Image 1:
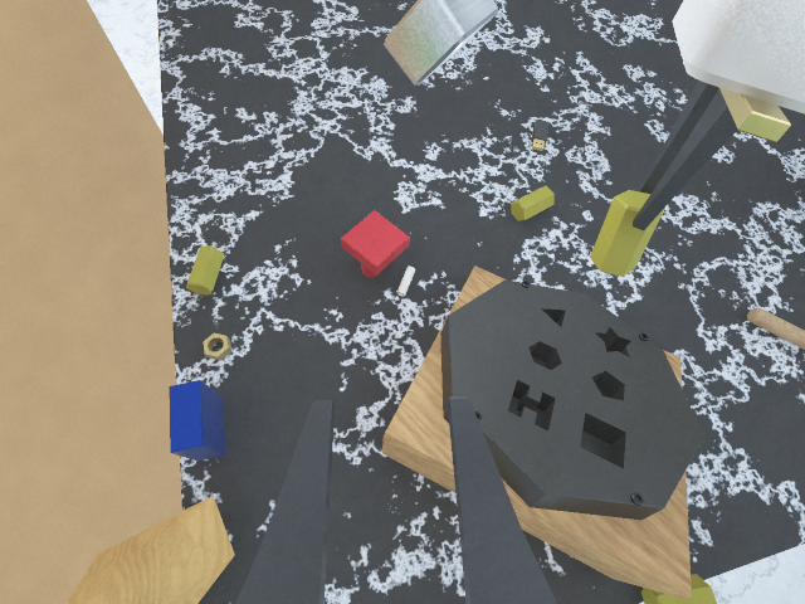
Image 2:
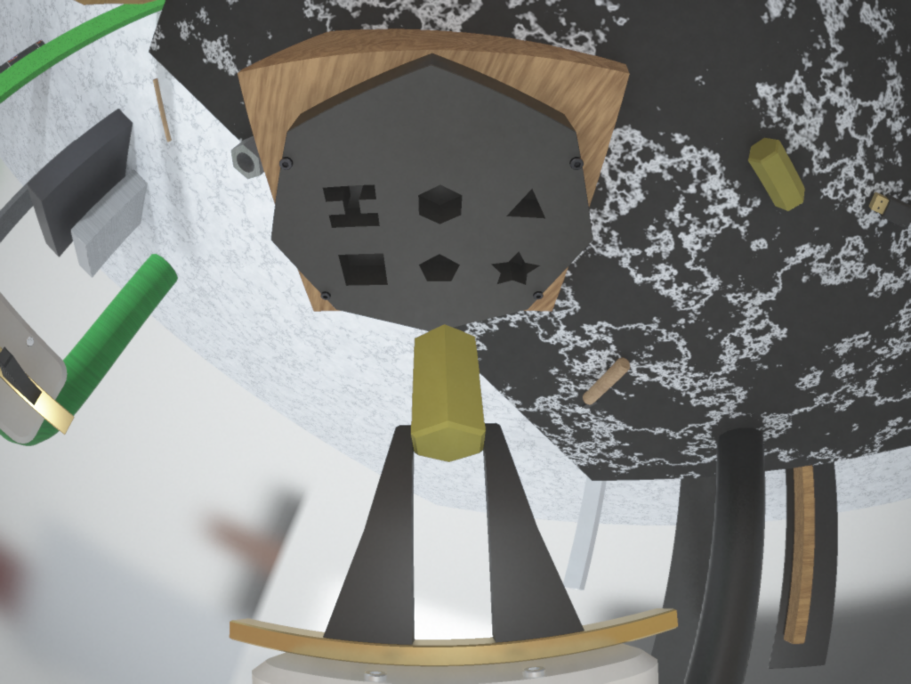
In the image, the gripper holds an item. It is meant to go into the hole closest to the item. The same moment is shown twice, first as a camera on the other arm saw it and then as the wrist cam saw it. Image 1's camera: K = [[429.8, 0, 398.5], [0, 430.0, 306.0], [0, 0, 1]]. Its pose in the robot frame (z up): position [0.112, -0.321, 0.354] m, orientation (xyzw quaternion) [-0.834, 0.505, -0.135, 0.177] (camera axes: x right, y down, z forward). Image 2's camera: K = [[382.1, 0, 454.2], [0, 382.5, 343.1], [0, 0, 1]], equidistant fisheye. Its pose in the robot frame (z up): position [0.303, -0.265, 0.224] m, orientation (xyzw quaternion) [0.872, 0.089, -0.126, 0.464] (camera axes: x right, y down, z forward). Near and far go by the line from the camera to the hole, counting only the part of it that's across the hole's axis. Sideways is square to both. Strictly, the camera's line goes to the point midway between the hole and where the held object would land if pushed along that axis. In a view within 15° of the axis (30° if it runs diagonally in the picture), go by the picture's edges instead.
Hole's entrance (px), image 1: [545, 355]
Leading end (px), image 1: [611, 264]
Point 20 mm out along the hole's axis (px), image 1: [558, 337]
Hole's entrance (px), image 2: [440, 205]
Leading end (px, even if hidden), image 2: [445, 346]
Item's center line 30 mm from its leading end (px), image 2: [447, 418]
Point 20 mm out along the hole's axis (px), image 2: [440, 230]
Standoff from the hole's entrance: 84.4 mm
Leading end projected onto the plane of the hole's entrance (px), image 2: [443, 205]
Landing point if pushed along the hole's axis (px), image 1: [545, 353]
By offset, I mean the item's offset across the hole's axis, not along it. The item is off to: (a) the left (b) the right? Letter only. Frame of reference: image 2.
b
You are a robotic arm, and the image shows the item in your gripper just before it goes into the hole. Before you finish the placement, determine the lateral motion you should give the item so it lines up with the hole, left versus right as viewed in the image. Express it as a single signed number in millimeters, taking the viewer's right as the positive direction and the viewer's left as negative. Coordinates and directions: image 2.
-1.5 mm
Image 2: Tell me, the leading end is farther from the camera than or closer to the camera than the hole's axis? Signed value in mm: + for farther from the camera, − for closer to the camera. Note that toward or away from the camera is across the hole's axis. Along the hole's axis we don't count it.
-0.1
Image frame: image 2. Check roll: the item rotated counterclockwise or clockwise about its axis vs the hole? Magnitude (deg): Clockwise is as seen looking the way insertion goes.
Counterclockwise, 2°
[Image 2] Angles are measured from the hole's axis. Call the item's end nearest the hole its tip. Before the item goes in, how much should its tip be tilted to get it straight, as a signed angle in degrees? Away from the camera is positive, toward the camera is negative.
-10°
